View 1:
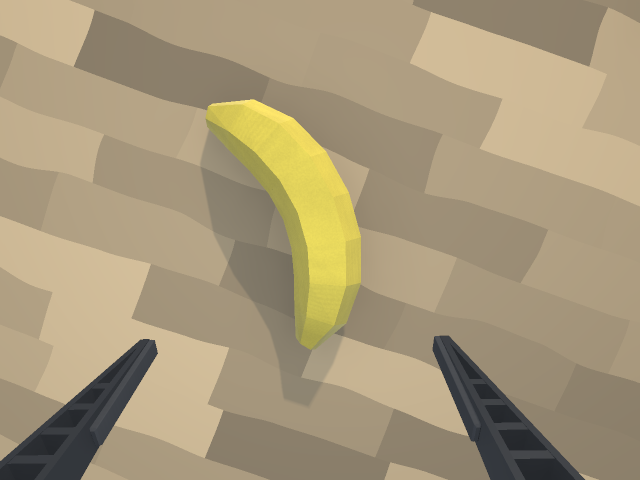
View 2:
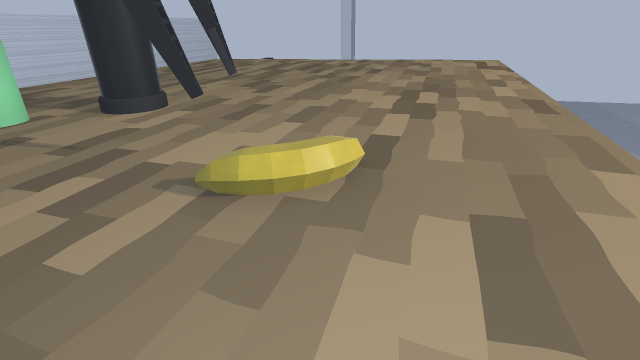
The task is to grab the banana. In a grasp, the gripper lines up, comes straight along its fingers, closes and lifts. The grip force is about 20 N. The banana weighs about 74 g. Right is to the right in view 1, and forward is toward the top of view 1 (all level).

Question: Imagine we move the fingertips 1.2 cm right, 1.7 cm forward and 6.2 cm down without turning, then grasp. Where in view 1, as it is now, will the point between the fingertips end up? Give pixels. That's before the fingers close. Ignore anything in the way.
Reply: [329, 270]

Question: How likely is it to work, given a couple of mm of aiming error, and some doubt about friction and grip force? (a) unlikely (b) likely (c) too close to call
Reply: b
